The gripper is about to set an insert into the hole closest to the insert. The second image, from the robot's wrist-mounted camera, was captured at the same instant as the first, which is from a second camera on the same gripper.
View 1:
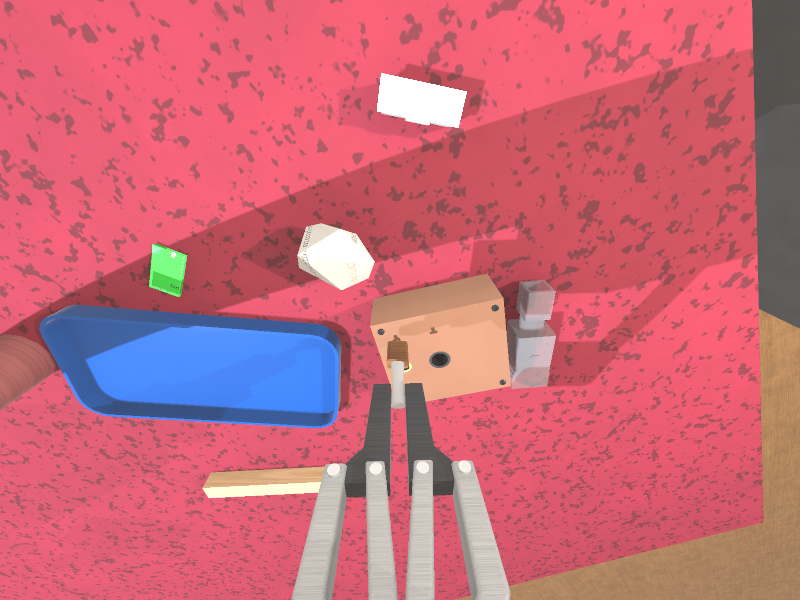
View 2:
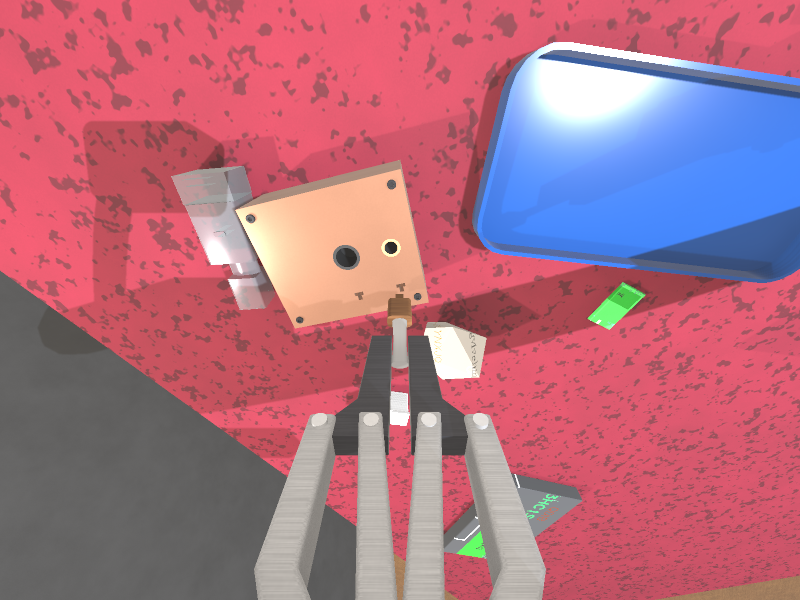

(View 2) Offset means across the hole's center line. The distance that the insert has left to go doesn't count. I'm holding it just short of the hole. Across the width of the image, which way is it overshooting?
To the left.
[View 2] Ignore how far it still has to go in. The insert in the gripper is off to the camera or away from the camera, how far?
Away from the camera, 3.0 mm.
